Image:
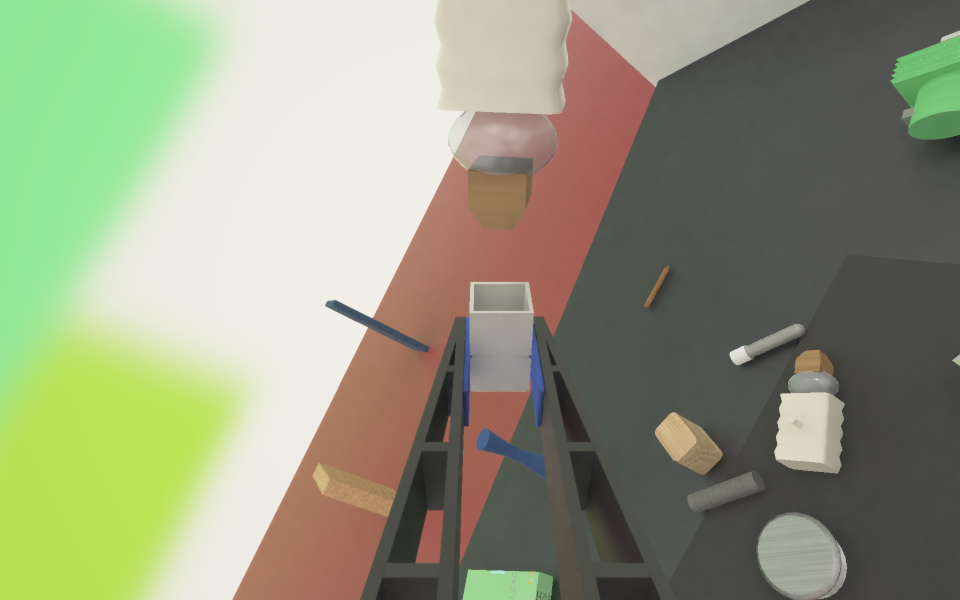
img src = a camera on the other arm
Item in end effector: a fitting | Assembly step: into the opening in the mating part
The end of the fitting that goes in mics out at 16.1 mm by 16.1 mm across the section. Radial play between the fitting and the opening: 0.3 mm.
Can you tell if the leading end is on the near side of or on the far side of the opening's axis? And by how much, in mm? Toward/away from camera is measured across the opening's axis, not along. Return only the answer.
far side, 5 mm

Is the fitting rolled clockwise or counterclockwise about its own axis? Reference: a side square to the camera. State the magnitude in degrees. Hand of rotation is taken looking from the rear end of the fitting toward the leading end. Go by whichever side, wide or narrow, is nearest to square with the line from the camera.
clockwise, 9 degrees

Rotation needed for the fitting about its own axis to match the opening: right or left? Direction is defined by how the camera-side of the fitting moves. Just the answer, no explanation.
right

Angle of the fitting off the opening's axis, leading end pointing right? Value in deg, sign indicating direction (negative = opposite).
0
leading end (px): x=500, y=223
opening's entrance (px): x=500, y=296
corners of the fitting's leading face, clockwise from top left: x=488, y=216, x=517, y=218, x=513, y=230, x=482, y=227
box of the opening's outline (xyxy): [473, 283, 529, 310]
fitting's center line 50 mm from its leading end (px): x=504, y=35
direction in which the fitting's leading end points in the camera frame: [0.00, 0.86, 0.51]
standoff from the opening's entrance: 23 mm
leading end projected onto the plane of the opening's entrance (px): x=499, y=289
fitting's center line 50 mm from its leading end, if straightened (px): x=504, y=35
